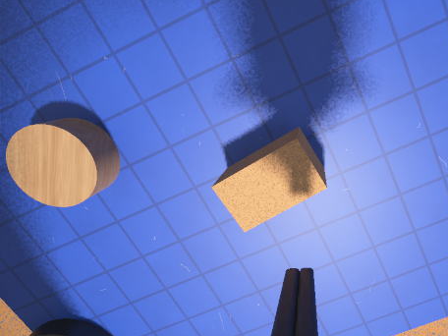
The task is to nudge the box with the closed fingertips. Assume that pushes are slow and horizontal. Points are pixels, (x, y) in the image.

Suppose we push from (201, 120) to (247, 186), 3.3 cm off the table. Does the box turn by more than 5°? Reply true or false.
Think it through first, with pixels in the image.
In the image, it goes mostly down.
The center of mass is at (273, 177). Projected to the push's height, it's at (270, 184).
The push's line passes left of the center of mass.
Pushing down, left of the center of mass, turns it counterclockwise.
Answer: true
